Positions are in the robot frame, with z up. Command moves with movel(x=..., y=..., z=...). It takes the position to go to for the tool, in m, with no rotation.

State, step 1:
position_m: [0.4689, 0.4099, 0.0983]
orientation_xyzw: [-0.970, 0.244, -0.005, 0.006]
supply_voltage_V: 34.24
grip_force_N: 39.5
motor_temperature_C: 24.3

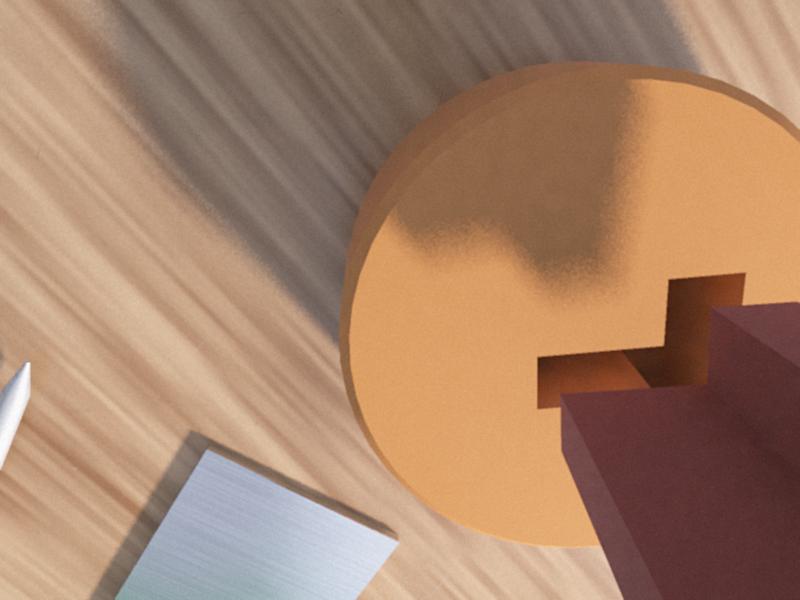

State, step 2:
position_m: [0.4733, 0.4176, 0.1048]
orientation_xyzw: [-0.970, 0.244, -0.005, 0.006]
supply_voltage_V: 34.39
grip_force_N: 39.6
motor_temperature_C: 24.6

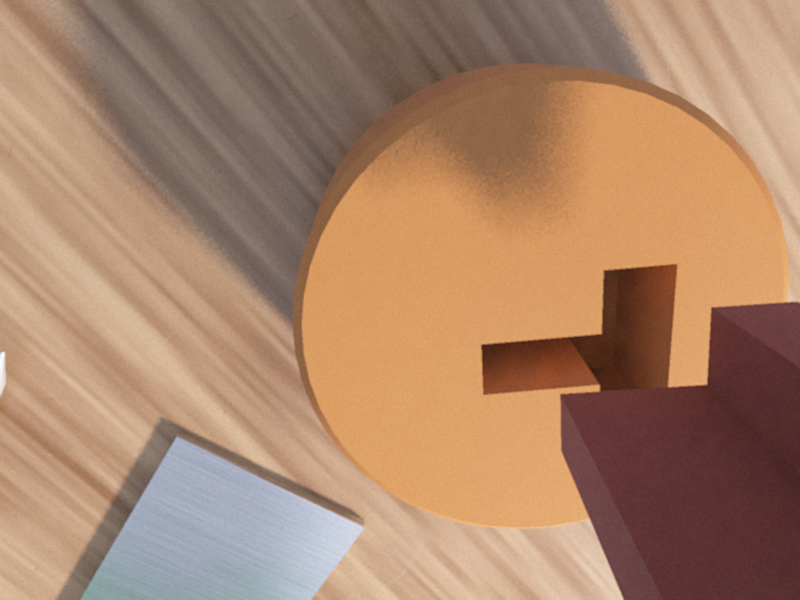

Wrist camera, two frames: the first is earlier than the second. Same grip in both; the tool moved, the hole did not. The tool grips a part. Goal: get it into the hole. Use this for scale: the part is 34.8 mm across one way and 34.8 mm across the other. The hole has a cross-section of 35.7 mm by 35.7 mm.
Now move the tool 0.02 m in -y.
movel(x=0.4733, y=0.3976, z=0.1048)
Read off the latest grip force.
39.6 N
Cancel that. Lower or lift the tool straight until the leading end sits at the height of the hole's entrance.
movel(x=0.4733, y=0.4176, z=0.0827)
